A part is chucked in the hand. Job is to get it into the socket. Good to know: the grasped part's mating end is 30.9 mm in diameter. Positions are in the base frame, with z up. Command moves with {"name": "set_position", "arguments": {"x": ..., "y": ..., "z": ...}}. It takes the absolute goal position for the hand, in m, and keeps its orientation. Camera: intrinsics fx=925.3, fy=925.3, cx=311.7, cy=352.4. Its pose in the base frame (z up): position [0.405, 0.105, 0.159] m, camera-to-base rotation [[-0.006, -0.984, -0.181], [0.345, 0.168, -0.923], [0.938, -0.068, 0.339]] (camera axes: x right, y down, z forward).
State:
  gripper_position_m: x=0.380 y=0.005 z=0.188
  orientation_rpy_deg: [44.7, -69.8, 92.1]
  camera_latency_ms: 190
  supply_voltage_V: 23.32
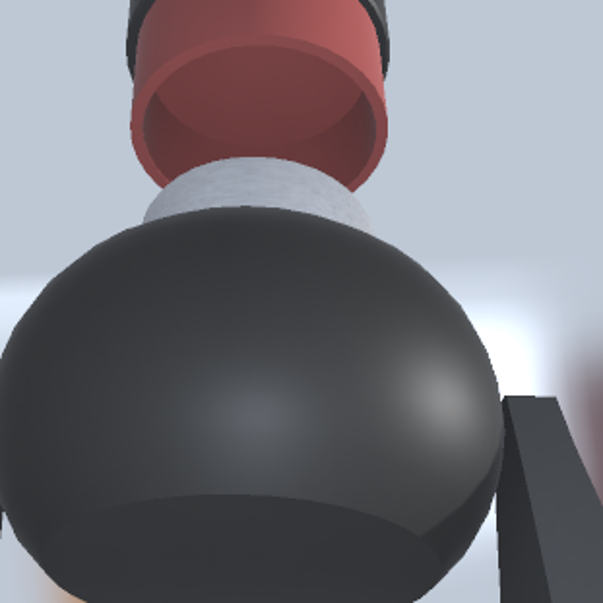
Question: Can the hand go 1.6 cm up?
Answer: {"name": "set_position", "arguments": {"x": 0.380, "y": 0.005, "z": 0.204}}
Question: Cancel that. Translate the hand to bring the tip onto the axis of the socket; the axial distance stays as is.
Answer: {"name": "set_position", "arguments": {"x": 0.384, "y": 0.010, "z": 0.187}}
